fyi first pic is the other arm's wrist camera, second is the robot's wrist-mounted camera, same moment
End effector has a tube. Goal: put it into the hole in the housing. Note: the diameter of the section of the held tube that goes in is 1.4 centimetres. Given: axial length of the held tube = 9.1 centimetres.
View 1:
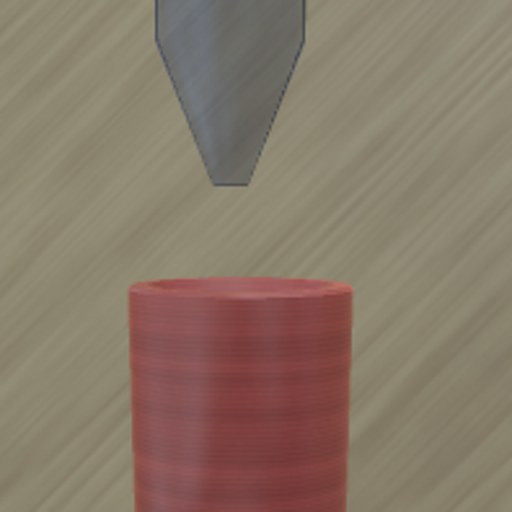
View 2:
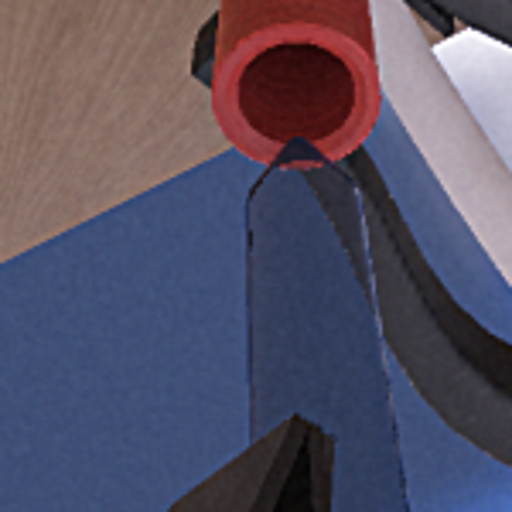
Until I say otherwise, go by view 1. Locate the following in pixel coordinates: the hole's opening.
(240, 284)
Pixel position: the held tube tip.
(230, 185)
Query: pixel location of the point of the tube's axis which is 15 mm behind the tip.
(230, 13)
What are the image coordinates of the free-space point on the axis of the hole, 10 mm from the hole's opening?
(240, 179)
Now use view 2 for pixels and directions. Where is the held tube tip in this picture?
(298, 147)
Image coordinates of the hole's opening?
(296, 100)
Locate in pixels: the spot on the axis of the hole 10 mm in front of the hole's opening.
(297, 140)
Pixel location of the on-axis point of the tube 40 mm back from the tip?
(318, 376)
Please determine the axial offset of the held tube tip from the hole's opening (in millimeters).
9.4 mm
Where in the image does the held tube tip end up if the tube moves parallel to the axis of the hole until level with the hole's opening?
(297, 109)
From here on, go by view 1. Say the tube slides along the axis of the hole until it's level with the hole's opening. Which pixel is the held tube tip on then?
(230, 285)
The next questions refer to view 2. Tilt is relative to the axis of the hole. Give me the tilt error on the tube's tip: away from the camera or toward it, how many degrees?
Toward the camera, 2°
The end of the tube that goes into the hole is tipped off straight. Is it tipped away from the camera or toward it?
toward
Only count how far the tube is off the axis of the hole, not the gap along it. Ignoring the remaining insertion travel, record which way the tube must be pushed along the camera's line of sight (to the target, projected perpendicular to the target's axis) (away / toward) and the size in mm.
Toward, 1.4 mm
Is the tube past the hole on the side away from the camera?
Yes
